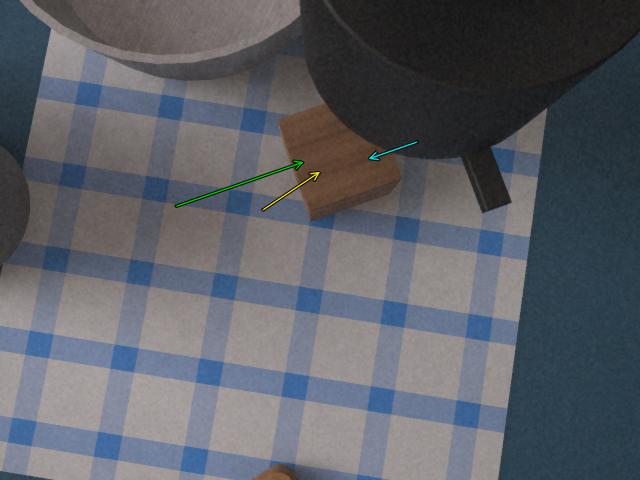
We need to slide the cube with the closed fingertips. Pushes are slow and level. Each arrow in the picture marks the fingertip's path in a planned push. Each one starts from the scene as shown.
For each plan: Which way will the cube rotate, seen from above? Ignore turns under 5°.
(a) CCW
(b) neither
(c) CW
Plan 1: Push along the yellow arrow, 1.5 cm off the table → b
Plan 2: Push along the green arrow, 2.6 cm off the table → b
